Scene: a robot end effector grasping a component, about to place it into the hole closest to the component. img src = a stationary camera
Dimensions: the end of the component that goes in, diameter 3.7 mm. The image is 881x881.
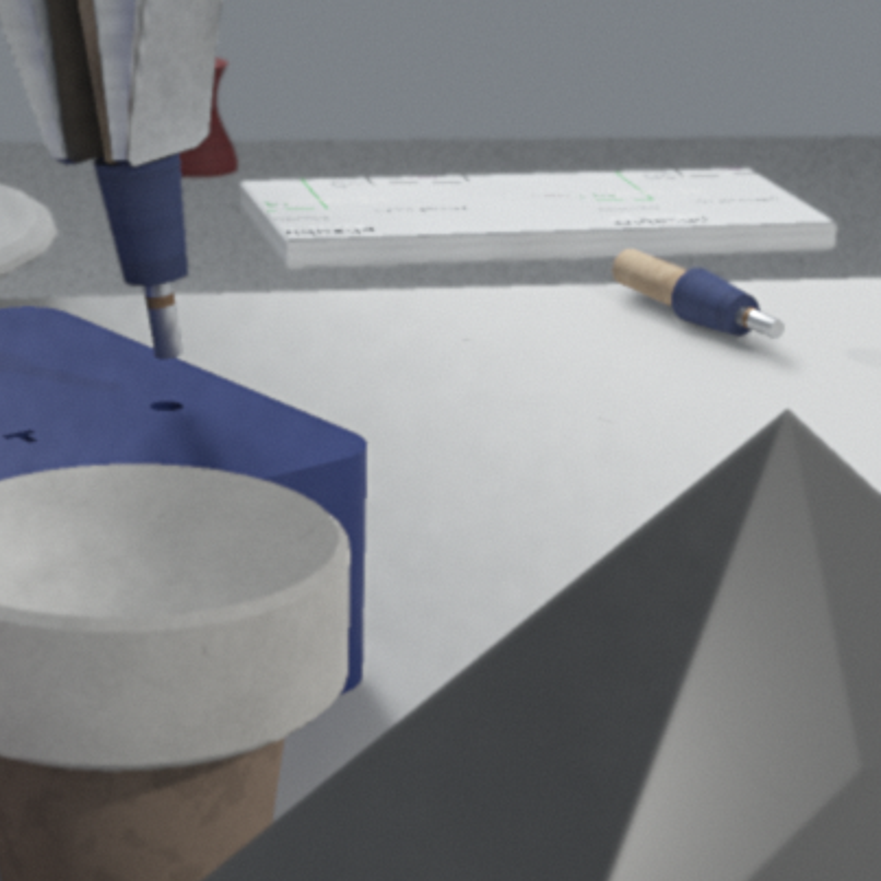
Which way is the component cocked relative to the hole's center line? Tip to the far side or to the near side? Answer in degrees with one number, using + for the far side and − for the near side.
-1

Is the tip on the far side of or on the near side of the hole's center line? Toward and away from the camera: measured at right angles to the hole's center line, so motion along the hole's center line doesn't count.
far side

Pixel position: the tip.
(169, 355)

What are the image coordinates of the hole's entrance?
(166, 406)

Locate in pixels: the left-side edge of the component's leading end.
(154, 357)

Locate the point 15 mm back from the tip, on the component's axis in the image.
(149, 239)

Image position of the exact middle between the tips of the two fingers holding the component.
(131, 155)

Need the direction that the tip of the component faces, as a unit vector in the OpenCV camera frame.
[0.11, 0.93, 0.35]

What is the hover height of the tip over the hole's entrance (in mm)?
6.1

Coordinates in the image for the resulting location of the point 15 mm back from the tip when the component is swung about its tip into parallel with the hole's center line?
(168, 238)

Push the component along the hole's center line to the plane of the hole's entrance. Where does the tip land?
(169, 401)
